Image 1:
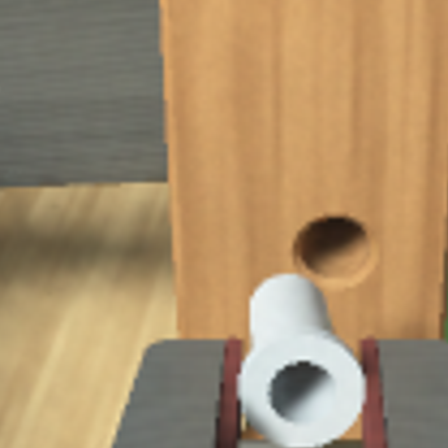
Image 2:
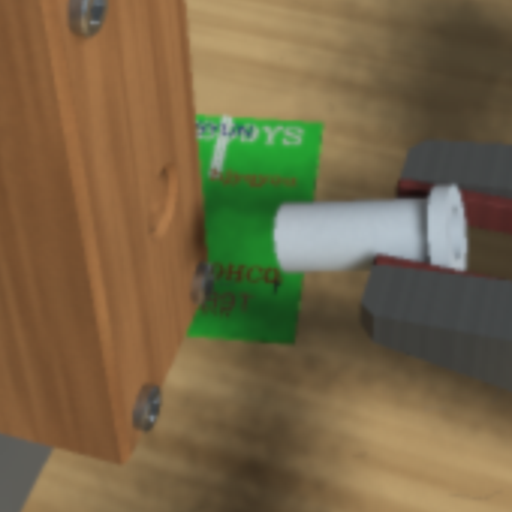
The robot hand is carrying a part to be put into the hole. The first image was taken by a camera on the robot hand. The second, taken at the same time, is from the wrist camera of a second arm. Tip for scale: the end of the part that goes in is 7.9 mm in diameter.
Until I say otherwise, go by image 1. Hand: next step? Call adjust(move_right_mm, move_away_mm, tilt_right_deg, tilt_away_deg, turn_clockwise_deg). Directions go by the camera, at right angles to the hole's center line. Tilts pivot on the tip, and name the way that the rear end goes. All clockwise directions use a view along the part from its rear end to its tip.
adjust(5.2, 4.1, -4, 14, 0)
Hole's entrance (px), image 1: [335, 252]
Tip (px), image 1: [288, 311]
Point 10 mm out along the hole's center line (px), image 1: [337, 301]
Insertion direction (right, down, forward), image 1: [0.00, -0.33, 0.95]
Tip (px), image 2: [286, 237]
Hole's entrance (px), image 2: [163, 201]
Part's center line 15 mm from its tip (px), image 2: [412, 234]
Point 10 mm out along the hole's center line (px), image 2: [239, 217]
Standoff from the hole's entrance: 17.6 mm
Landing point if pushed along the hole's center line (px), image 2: [145, 208]
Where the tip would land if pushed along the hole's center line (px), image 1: [289, 222]
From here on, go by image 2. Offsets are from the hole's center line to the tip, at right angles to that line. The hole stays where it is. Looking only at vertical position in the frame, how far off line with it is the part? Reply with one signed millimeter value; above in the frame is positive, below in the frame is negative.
-1.2 mm
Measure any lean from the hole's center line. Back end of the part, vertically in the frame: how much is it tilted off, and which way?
12.4°, up
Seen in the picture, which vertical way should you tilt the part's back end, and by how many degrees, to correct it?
Down, 12.4°
